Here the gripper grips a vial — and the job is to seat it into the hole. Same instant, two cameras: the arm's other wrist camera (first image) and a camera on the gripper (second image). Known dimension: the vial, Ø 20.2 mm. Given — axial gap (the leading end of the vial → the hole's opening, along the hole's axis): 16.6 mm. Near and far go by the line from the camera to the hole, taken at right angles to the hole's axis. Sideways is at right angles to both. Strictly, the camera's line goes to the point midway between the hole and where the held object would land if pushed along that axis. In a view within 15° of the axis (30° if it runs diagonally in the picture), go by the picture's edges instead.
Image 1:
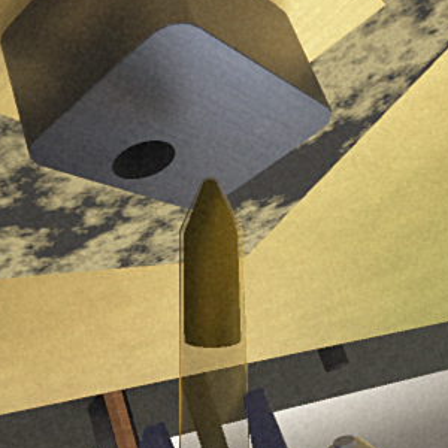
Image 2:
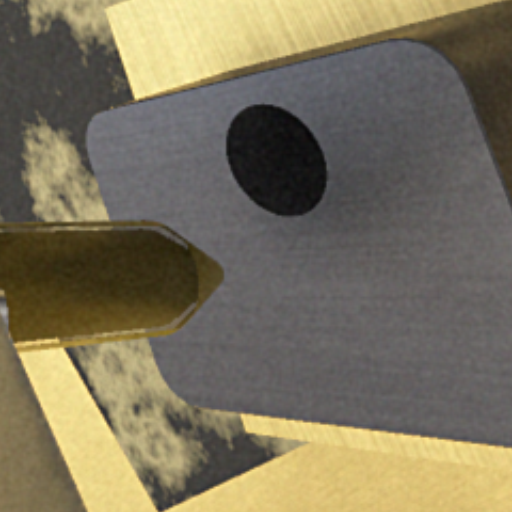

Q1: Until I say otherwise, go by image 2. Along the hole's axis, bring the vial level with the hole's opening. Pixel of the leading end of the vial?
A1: [269, 247]
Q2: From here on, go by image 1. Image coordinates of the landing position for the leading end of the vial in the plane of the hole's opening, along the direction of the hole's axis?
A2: [194, 139]
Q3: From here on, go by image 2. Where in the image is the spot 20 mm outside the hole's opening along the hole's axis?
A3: [203, 187]
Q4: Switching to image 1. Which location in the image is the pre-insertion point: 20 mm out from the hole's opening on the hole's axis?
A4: [160, 210]
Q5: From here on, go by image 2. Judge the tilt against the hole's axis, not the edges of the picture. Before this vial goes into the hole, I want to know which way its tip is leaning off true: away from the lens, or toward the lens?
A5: Away from the lens
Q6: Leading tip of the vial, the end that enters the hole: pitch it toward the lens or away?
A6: Toward the lens
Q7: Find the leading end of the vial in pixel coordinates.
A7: [212, 273]
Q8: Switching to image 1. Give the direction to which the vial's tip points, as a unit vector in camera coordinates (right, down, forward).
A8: [0.00, -0.94, 0.33]
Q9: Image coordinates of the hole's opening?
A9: [143, 160]
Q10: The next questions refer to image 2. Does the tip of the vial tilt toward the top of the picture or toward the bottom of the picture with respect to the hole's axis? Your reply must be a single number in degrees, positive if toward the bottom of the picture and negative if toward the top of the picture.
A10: 12
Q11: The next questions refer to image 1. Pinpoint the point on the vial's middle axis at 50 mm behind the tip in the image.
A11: [212, 327]
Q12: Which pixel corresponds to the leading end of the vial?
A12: [209, 180]
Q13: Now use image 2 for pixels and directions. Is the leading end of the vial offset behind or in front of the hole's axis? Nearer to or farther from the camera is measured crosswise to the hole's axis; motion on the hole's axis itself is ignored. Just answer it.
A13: behind
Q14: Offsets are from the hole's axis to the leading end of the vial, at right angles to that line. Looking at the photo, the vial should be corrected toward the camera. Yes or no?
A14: Yes
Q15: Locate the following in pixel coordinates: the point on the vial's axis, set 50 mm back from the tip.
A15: [23, 285]
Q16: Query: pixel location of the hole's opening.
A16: [273, 160]
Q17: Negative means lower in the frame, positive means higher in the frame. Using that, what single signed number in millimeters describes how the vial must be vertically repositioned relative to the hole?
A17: +14.6 mm
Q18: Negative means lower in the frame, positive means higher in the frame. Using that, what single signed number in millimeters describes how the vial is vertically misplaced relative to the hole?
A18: -14.6 mm
